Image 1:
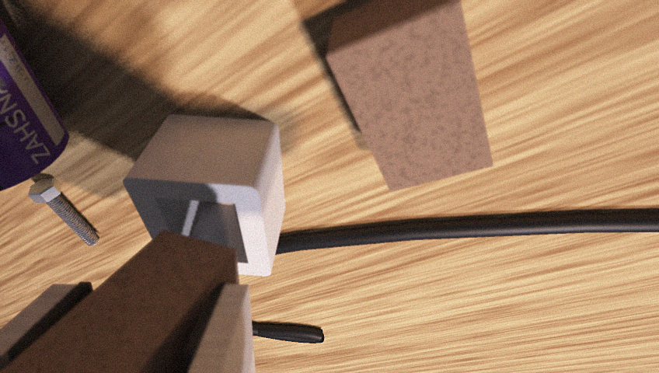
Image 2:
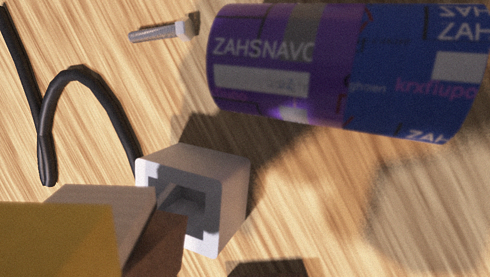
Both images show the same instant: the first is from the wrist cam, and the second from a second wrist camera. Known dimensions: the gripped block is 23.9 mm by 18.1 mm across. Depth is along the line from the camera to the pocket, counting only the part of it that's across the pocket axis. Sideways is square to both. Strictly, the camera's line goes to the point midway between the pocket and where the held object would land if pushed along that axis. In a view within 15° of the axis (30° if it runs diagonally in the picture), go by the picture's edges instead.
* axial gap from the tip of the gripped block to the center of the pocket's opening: 12.3 mm
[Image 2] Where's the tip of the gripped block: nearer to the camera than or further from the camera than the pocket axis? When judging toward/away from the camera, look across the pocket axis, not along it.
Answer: further
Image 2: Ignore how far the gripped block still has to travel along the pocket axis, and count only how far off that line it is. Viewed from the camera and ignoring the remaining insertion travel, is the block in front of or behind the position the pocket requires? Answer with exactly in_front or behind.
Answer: behind
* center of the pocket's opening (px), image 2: [175, 207]
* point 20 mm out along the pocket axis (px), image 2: [133, 237]
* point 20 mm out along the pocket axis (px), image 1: [176, 305]
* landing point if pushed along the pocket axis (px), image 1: [221, 235]
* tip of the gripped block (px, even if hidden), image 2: [150, 234]
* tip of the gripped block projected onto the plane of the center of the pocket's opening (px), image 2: [173, 217]
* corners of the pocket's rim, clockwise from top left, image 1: [154, 197], [235, 203], [248, 263], [181, 258]
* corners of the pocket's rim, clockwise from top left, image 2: [147, 175], [205, 193], [203, 241], [148, 220]
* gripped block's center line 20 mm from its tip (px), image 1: [146, 349]
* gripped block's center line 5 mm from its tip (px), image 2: [143, 241]
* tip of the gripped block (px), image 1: [206, 277]
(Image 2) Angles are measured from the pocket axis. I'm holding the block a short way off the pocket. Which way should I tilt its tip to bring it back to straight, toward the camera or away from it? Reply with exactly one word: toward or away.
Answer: toward
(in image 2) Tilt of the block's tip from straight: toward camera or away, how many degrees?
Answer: Away, 19°
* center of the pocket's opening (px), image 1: [205, 233]
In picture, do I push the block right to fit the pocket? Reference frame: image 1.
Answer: No
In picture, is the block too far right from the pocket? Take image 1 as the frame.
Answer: Yes
